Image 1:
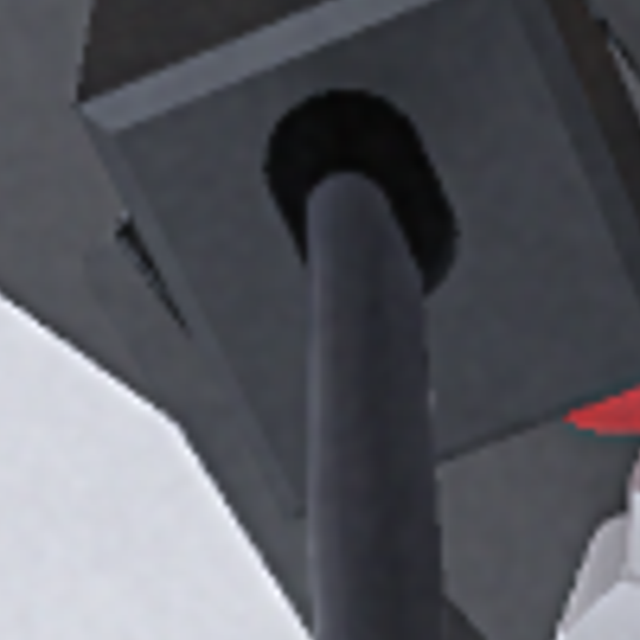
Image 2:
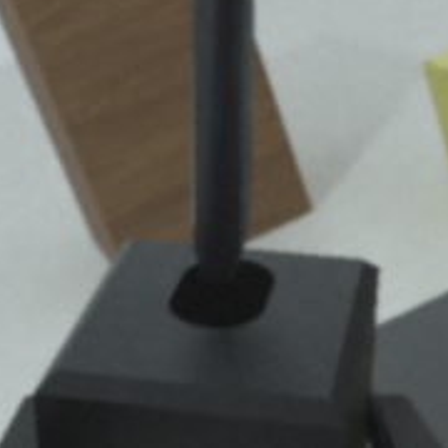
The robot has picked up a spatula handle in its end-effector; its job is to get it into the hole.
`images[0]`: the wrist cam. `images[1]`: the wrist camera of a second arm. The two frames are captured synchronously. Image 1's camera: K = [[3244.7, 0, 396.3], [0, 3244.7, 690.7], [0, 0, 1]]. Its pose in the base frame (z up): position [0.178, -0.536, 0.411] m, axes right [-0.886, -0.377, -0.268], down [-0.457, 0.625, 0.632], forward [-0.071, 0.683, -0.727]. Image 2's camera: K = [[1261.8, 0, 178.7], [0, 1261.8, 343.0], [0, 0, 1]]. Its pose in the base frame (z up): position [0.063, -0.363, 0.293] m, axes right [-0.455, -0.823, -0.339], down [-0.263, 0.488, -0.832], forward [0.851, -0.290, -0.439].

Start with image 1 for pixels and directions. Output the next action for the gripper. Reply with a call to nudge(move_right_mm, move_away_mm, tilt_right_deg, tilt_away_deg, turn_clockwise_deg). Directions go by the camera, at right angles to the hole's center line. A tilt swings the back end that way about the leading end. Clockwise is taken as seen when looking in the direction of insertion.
nudge(-0.1, -0.3, 0, 1, 0)
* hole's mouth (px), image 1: [362, 202]
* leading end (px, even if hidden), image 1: [364, 224]
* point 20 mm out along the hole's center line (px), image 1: [366, 334]
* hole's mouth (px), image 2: [222, 291]
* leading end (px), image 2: [221, 269]
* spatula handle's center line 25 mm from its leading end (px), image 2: [223, 41]
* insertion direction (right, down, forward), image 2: [0.02, 0.86, 0.51]
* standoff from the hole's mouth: 3 mm
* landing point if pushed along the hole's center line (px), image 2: [221, 292]
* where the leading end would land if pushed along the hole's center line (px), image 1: [363, 206]
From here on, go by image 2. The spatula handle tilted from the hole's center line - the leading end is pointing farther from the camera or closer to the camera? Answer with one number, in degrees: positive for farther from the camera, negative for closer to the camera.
0
